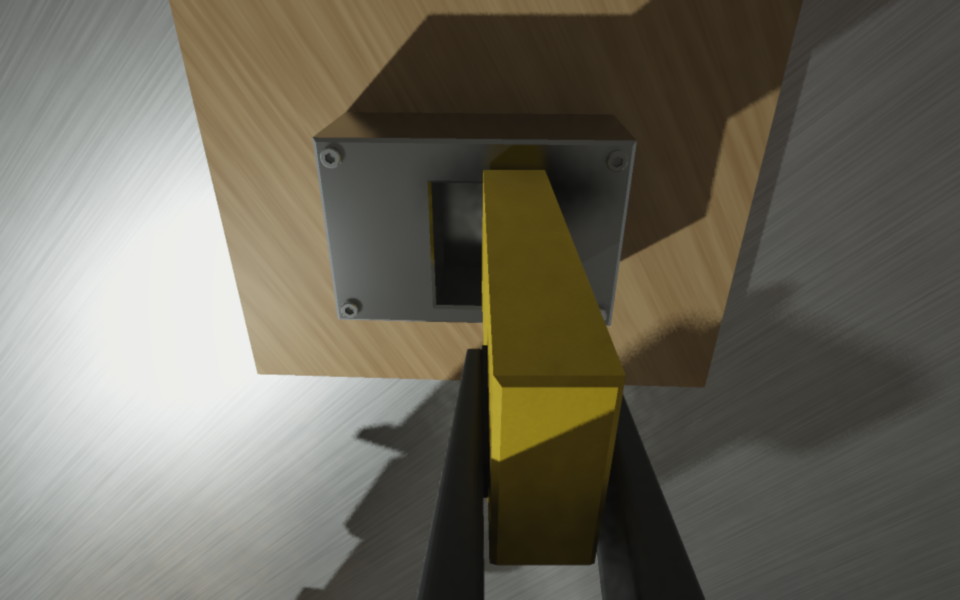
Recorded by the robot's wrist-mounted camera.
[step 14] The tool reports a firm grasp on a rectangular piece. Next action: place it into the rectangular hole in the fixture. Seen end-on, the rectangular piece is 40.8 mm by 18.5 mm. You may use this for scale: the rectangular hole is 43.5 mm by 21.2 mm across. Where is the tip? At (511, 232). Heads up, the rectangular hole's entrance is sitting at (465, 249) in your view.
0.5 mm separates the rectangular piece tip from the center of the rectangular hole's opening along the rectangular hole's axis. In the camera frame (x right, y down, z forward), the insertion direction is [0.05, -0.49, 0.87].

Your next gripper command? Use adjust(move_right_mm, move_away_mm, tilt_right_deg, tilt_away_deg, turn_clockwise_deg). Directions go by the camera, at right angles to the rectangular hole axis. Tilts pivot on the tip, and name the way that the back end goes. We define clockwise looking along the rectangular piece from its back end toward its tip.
adjust(-14.4, 7.1, -3, 0, 0)
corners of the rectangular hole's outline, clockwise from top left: (430, 183), (499, 184), (496, 307), (435, 306)
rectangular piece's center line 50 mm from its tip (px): (523, 310)
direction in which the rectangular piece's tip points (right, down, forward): [0.00, -0.49, 0.87]
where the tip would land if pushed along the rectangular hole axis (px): (511, 231)
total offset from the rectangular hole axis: 1.61 cm
